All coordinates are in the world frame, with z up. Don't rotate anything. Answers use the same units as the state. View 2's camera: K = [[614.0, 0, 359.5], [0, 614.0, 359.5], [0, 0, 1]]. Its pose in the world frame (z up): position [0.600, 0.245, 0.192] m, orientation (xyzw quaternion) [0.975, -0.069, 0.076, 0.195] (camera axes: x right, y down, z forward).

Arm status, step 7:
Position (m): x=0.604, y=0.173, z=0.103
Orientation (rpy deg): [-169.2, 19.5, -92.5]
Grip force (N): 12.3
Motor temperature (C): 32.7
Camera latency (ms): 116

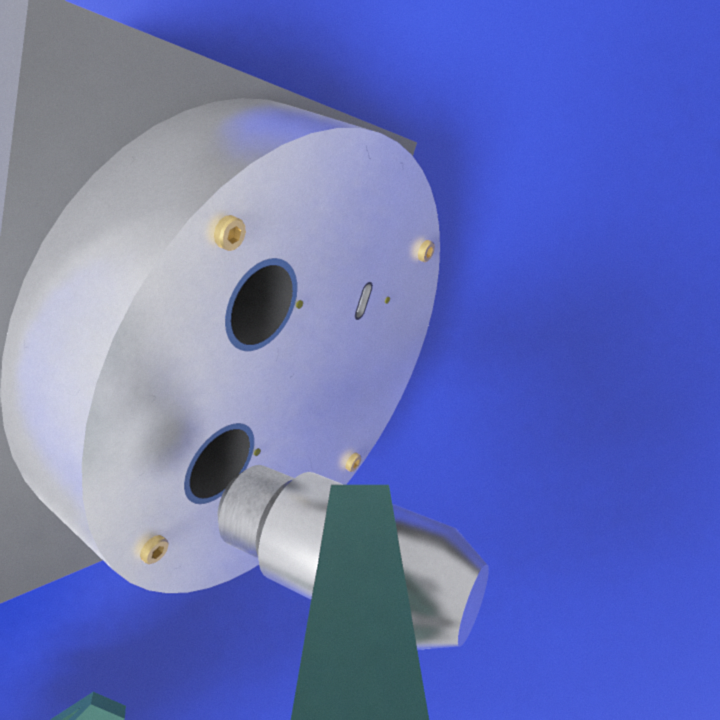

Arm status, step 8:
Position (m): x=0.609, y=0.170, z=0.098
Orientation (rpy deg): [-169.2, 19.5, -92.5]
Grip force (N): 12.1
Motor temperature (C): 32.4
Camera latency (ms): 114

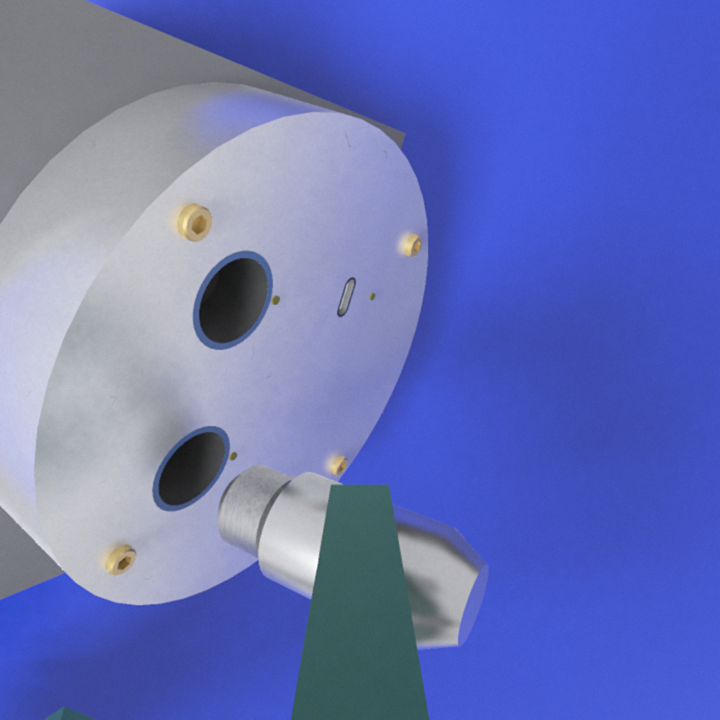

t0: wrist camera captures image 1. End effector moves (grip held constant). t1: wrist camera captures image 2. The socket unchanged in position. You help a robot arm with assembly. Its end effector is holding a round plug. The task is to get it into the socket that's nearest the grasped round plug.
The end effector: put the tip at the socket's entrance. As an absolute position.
x=0.601, y=0.176, z=0.092

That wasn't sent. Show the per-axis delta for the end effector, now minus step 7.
x=0.005, y=-0.003, z=-0.005

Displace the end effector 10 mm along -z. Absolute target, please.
x=0.609, y=0.170, z=0.088
